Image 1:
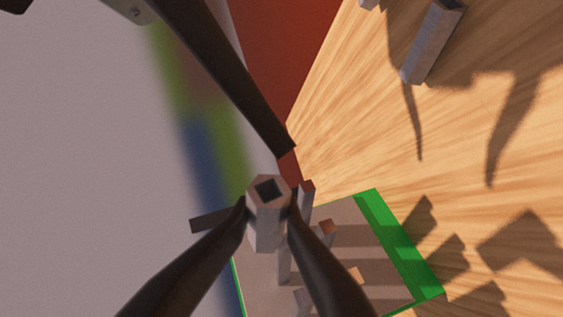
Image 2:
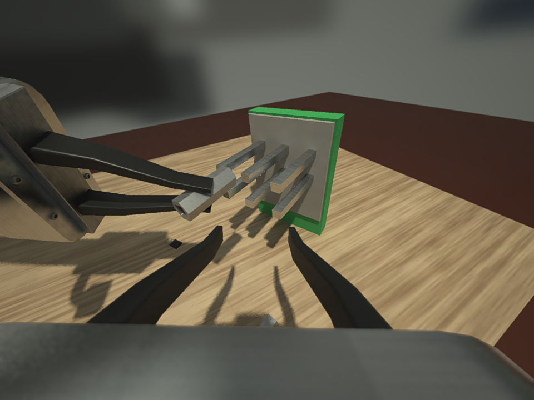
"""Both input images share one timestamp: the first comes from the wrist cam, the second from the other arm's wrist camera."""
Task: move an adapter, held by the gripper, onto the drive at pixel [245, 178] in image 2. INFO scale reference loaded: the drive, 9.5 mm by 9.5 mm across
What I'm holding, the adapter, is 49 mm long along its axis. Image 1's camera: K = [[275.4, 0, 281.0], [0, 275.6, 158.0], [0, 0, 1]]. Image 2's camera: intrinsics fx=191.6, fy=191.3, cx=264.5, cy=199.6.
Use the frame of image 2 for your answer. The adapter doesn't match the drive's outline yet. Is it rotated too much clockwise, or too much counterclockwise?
It's rotated too much counterclockwise.
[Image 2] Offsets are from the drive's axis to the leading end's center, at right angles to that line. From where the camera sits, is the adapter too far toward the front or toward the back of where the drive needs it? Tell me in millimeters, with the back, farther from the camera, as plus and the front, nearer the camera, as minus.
-6 mm
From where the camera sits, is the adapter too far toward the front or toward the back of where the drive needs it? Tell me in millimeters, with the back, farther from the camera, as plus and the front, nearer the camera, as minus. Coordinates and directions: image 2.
-6 mm
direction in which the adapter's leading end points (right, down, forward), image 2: [0.58, -0.58, 0.57]
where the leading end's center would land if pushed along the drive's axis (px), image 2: [241, 166]
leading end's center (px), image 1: [265, 238]
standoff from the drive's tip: 1.7 cm
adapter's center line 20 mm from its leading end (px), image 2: [211, 188]
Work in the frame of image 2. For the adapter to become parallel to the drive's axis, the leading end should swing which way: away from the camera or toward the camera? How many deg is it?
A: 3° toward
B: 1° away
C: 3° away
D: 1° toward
C
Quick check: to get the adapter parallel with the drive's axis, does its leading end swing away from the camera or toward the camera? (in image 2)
away
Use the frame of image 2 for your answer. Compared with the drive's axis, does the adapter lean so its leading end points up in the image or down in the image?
up
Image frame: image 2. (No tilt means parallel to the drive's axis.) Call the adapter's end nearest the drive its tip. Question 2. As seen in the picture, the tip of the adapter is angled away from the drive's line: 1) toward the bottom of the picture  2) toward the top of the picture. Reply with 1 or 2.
2
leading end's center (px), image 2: [228, 175]
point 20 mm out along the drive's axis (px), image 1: [283, 227]
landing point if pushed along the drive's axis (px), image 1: [266, 250]
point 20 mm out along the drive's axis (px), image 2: [230, 189]
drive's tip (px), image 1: [283, 241]
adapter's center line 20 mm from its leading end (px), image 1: [266, 222]
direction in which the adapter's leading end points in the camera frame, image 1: [-0.08, 0.64, 0.76]
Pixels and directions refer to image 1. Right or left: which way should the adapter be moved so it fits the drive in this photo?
right
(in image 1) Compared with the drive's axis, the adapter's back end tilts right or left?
right
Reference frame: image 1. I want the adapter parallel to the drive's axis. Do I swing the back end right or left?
left
